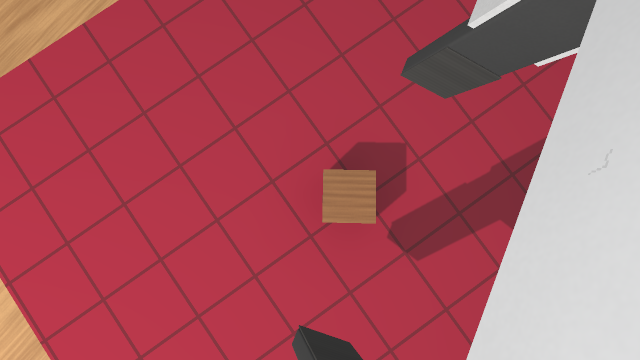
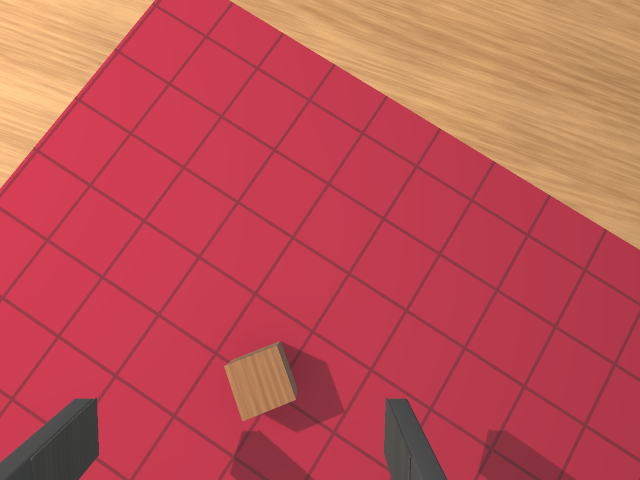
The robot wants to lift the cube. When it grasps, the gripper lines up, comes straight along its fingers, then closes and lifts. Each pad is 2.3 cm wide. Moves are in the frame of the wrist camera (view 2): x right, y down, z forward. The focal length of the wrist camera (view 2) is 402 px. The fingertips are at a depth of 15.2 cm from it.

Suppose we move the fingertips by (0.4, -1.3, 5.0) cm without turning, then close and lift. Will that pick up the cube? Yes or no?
Yes

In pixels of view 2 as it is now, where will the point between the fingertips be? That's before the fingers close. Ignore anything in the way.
(270, 354)

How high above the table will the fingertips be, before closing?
1.1 cm

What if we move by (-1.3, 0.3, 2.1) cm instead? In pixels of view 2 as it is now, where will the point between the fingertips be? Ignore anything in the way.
(221, 411)

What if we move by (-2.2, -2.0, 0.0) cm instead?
(185, 373)

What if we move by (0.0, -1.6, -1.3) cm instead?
(236, 397)

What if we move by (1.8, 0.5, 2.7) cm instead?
(295, 409)

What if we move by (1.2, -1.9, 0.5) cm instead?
(275, 370)

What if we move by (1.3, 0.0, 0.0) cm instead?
(277, 425)

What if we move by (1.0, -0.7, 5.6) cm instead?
(283, 363)

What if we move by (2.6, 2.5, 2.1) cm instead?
(313, 461)
